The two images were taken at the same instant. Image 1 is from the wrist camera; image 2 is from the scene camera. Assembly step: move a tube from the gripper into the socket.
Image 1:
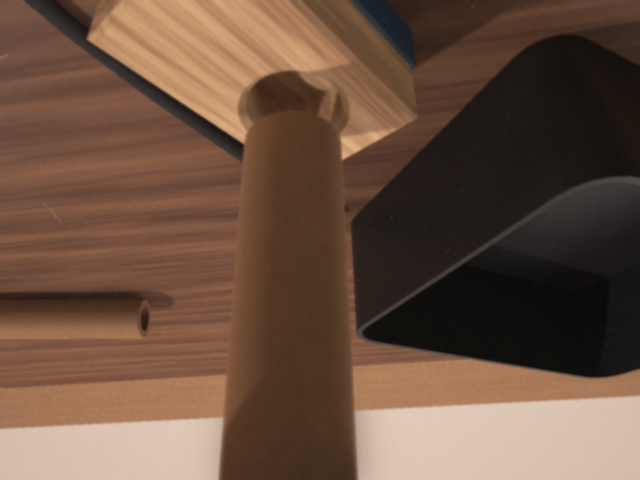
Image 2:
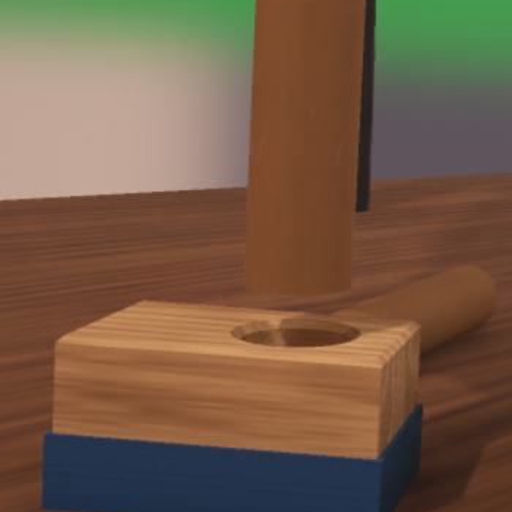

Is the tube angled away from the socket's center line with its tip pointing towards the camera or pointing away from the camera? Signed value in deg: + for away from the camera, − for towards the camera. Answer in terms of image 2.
0
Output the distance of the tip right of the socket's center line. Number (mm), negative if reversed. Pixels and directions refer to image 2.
-0.1
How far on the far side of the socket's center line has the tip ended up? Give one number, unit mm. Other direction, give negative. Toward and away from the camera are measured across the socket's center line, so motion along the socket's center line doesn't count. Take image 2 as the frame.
0.1
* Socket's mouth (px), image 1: [293, 113]
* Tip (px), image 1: [293, 145]
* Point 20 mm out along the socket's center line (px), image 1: [293, 171]
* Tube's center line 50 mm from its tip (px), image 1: [290, 324]
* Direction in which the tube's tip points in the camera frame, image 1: [-0.02, -0.86, 0.52]
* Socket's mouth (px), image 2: [296, 332]
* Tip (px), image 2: [298, 284]
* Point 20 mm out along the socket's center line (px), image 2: [300, 250]
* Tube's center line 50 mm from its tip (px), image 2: [307, 77]
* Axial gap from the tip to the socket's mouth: 11.6 mm
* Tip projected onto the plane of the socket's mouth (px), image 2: [296, 332]
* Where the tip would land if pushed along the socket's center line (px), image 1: [293, 113]
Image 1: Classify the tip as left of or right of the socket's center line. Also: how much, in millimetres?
Left, 0.1 mm
